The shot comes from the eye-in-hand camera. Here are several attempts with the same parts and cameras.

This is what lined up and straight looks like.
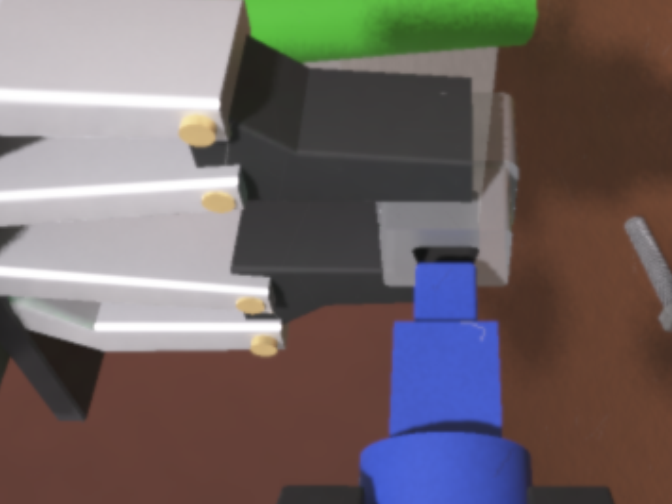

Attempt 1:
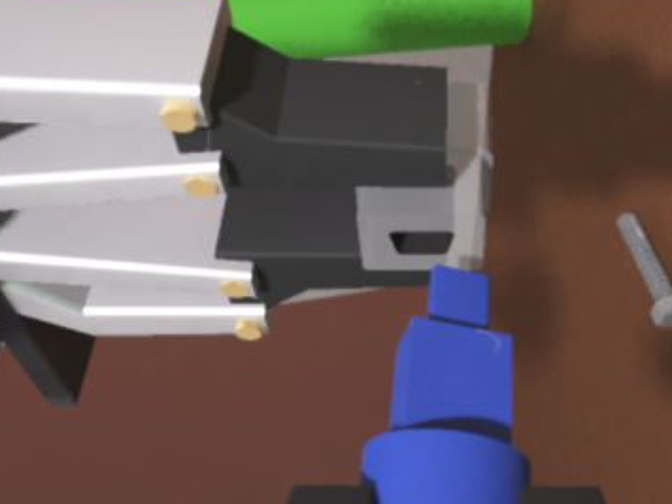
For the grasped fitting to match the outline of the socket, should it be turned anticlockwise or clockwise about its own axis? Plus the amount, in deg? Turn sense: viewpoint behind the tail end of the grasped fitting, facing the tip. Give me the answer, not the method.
anticlockwise, 16°
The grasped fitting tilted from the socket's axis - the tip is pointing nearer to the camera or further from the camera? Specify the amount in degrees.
further, 3°
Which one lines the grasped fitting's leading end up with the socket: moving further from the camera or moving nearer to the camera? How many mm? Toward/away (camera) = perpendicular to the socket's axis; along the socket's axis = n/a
further, 0.7 mm
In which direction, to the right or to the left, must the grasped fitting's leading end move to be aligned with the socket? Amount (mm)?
left, 5.2 mm
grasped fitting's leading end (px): (456, 279)

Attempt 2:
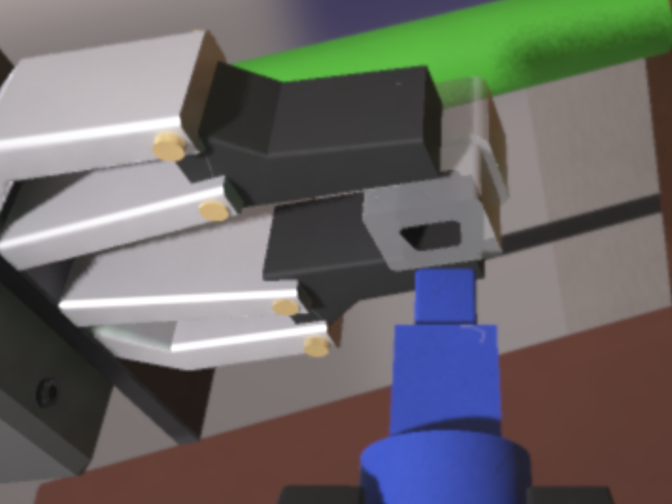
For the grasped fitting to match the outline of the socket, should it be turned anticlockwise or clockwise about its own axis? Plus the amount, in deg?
anticlockwise, 15°
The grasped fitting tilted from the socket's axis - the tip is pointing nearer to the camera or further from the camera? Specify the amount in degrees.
0°
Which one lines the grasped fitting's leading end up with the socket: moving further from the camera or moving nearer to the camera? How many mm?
further, 3.7 mm
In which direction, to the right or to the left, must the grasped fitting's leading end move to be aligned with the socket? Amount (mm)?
left, 2.0 mm
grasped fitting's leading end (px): (445, 279)

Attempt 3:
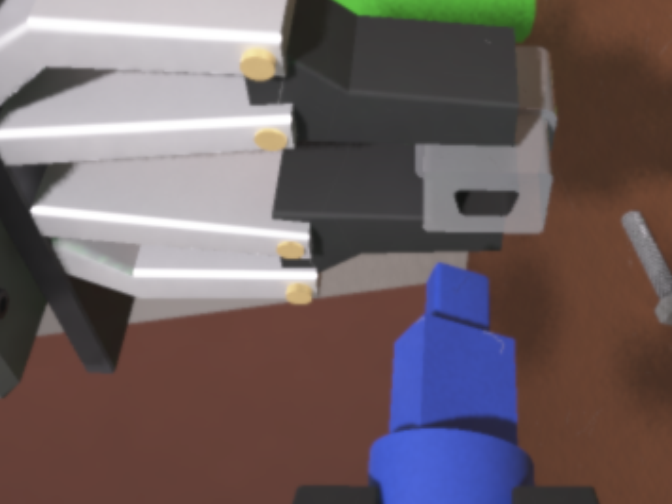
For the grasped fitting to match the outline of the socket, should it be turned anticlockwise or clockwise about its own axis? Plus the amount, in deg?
anticlockwise, 27°
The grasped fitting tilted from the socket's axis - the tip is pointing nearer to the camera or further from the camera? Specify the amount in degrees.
further, 2°
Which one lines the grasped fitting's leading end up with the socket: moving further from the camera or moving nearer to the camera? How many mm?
nearer, 3.5 mm
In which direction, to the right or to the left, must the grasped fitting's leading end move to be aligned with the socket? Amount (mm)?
right, 4.7 mm
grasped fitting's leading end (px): (454, 278)

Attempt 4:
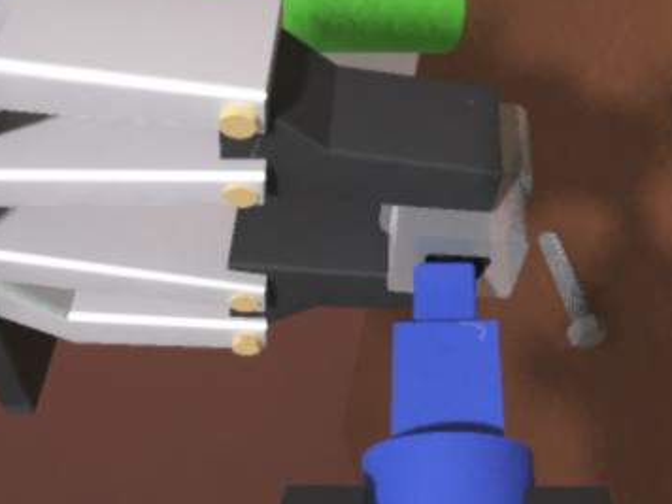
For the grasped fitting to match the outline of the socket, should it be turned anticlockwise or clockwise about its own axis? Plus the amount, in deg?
clockwise, 8°
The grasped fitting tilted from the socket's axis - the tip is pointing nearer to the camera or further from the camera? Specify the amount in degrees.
0°
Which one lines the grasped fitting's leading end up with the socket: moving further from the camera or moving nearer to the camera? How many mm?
further, 0.5 mm
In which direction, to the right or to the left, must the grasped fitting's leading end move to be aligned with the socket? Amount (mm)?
right, 1.8 mm
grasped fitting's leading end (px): (444, 273)

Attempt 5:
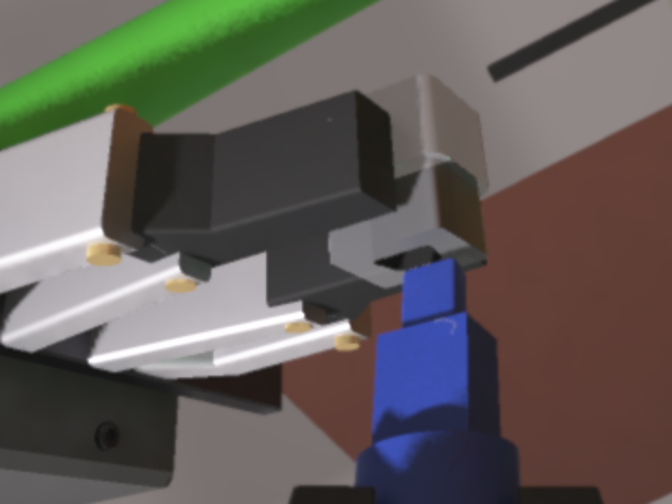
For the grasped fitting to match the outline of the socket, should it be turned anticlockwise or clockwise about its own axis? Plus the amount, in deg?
0°
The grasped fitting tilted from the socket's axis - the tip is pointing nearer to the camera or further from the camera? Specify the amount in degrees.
further, 10°
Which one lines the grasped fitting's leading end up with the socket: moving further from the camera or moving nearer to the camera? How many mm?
further, 1.0 mm
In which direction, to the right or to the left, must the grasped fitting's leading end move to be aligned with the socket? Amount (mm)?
left, 3.8 mm
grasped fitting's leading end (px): (437, 273)

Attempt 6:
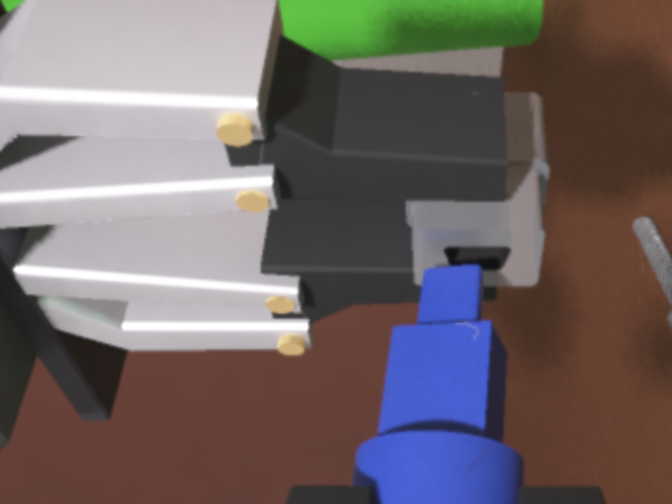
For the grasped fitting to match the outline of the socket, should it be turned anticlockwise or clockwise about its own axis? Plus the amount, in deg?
clockwise, 17°
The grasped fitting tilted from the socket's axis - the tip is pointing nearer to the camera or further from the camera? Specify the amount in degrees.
further, 1°
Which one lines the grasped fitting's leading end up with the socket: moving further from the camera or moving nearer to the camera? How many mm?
nearer, 0.5 mm
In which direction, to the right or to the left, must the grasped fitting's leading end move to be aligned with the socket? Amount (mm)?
right, 3.0 mm
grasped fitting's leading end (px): (457, 276)

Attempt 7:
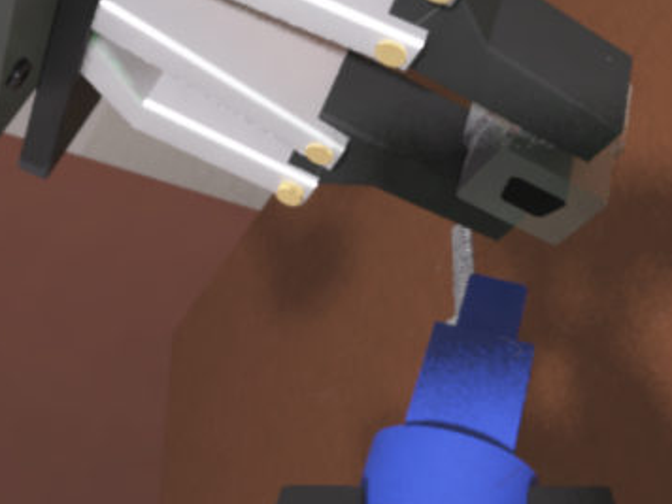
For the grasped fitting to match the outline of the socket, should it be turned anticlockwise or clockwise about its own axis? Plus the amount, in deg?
clockwise, 26°
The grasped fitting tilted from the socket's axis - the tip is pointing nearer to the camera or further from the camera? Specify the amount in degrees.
further, 2°
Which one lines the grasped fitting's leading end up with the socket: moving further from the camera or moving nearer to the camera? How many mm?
nearer, 3.7 mm
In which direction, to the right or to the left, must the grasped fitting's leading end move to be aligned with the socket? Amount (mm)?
right, 1.9 mm
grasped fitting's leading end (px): (498, 289)
